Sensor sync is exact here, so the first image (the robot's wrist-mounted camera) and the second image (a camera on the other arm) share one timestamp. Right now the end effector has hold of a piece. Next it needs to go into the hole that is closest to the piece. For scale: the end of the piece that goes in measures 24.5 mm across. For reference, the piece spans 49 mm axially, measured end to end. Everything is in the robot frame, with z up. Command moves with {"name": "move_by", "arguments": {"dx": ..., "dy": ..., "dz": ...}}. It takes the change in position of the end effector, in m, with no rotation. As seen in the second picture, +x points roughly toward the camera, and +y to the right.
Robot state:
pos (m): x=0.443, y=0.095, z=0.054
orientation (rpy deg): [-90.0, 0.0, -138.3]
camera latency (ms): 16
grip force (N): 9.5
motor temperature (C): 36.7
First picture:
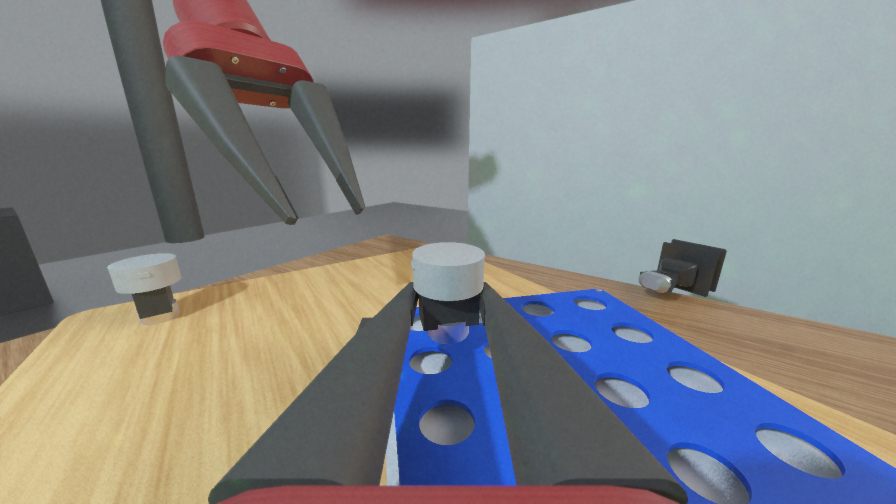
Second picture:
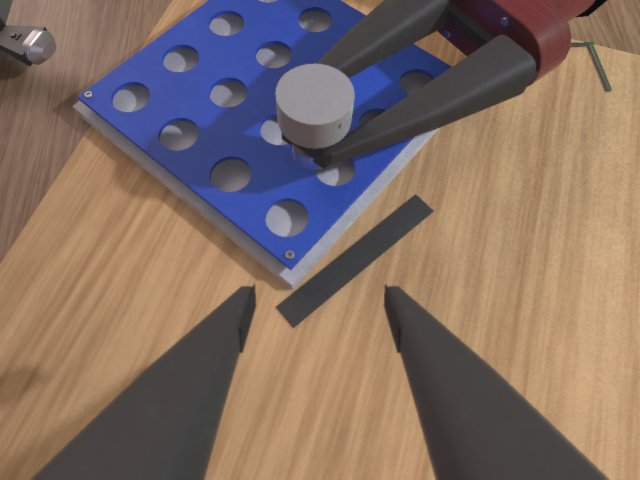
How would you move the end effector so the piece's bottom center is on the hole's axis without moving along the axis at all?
{"name": "move_by", "arguments": {"dx": 0.001, "dy": 0.013, "dz": 0.000}}
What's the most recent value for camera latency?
16 ms
